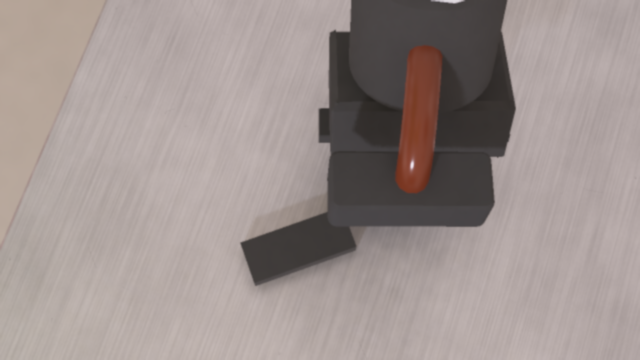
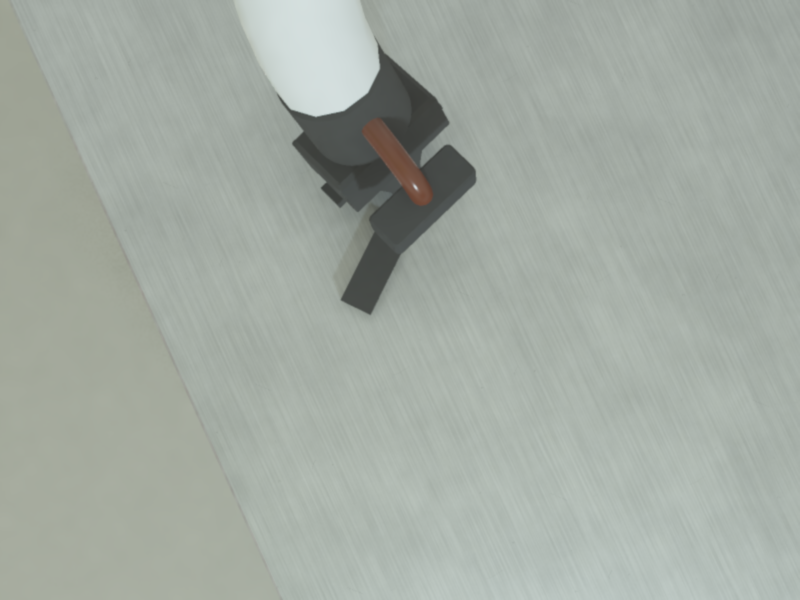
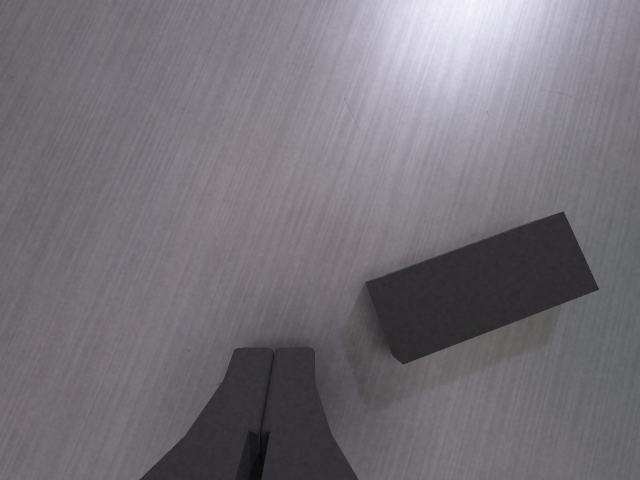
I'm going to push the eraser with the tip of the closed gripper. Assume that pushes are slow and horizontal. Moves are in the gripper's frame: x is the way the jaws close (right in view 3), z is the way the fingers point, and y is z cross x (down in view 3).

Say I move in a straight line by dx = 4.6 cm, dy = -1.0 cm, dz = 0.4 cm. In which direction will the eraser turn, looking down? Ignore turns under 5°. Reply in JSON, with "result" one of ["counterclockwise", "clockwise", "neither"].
{"result": "counterclockwise"}

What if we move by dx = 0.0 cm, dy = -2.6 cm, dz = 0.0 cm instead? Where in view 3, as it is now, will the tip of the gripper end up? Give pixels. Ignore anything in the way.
(272, 289)

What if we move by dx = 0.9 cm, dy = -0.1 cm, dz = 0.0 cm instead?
(307, 372)

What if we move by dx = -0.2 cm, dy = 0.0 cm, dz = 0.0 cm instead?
(268, 376)

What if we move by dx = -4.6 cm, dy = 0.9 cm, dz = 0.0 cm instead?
(111, 405)
